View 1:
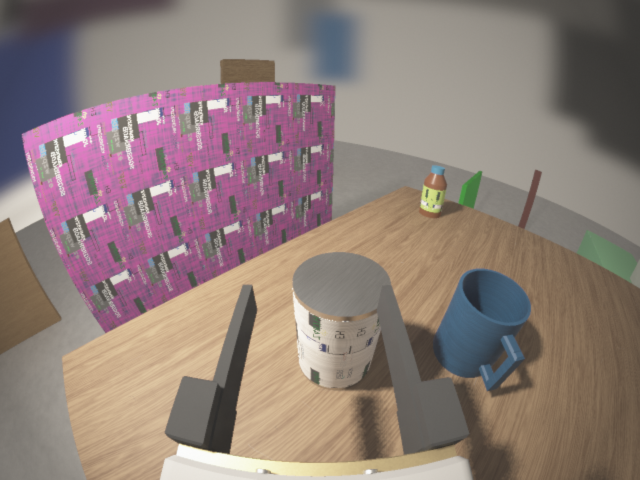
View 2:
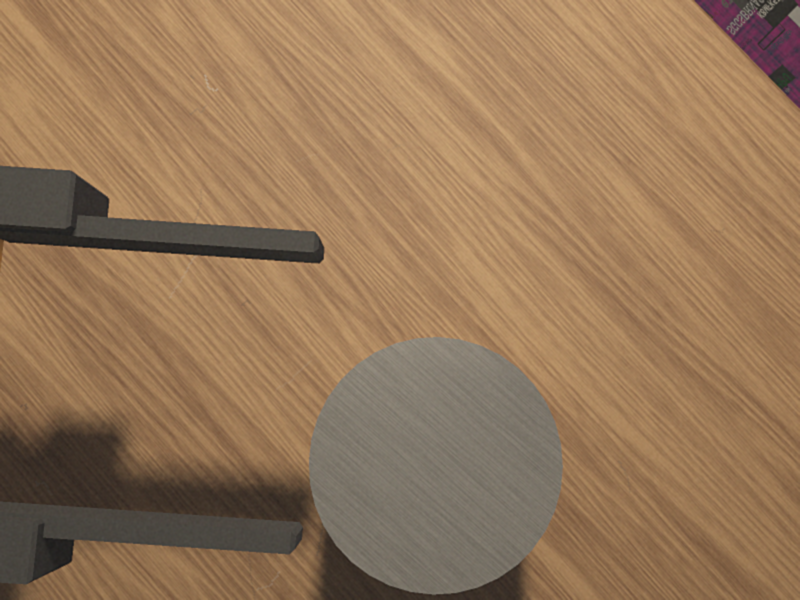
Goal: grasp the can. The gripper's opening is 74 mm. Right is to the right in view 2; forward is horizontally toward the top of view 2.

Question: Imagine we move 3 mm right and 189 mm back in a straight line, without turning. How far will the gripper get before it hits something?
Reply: All the way
